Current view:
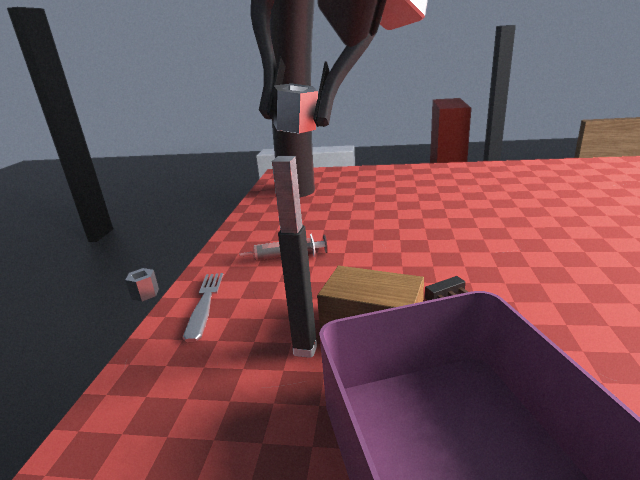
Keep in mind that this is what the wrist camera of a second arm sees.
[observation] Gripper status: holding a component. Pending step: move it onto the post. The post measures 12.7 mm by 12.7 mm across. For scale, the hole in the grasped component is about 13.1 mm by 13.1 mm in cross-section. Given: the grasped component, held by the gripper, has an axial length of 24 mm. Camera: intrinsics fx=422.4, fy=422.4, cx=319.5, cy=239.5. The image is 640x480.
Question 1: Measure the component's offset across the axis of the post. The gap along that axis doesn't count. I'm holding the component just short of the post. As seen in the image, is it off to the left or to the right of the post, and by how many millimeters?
To the right, 8.9 mm

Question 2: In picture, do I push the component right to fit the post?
No

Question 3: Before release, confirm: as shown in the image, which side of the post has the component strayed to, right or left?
Right

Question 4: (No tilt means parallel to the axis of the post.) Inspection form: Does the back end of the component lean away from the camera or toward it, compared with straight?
The back end leans 6° toward the camera.

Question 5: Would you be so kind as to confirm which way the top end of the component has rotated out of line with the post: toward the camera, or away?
Toward

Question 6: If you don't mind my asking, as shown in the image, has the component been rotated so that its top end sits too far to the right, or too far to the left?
Its top end sits 8° too far to the right.

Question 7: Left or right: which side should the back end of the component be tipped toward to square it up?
Left

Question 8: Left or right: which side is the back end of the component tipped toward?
Right
